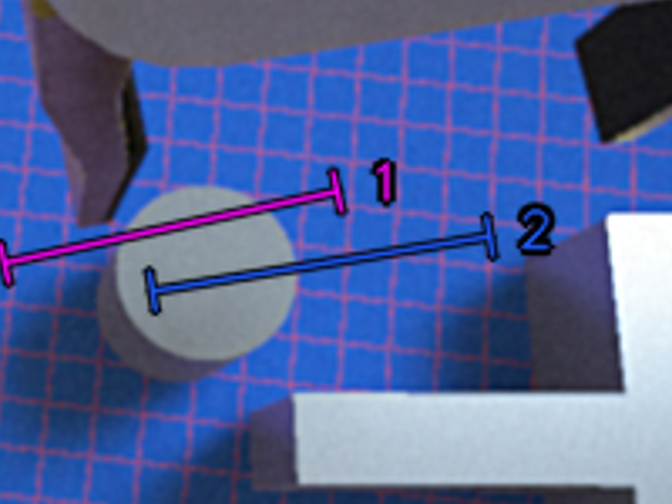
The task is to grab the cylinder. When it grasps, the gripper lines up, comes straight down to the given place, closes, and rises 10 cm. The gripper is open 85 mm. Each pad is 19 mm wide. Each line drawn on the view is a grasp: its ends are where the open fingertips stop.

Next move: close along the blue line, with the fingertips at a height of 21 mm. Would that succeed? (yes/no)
no
